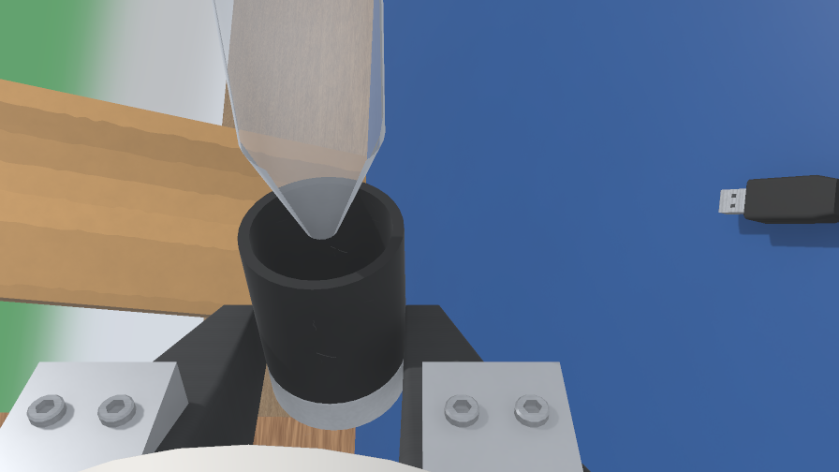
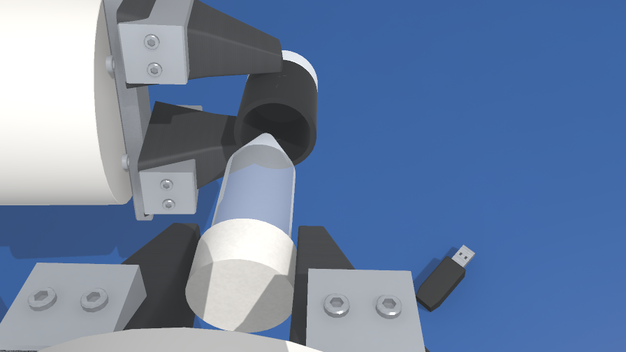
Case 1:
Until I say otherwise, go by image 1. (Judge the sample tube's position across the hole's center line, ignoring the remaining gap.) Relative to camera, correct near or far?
Far
